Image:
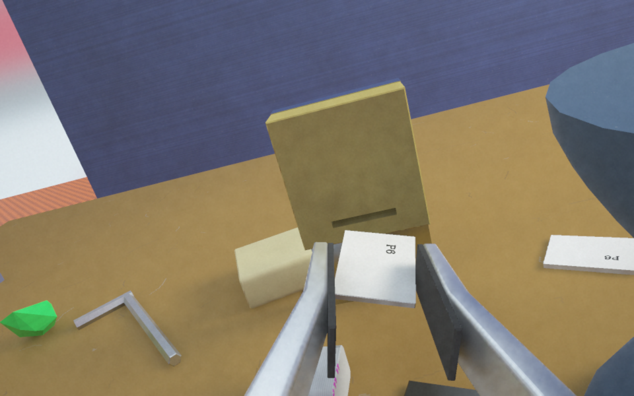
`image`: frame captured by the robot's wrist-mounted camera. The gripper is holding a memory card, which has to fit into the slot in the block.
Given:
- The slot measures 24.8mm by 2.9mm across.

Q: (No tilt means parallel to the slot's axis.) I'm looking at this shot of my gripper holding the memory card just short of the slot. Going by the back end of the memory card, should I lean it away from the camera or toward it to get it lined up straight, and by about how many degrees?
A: Toward the camera, 8°

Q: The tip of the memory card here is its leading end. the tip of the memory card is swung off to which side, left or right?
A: right

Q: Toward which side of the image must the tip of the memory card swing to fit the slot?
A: Left

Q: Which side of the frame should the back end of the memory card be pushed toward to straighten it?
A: Right

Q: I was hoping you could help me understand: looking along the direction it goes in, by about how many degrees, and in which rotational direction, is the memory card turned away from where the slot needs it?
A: 15° clockwise

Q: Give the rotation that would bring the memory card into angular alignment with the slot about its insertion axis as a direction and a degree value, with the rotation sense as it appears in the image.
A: anticlockwise 15 deg

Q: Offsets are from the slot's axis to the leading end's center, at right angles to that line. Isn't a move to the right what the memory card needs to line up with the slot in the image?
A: No

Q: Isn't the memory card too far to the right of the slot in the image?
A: Yes
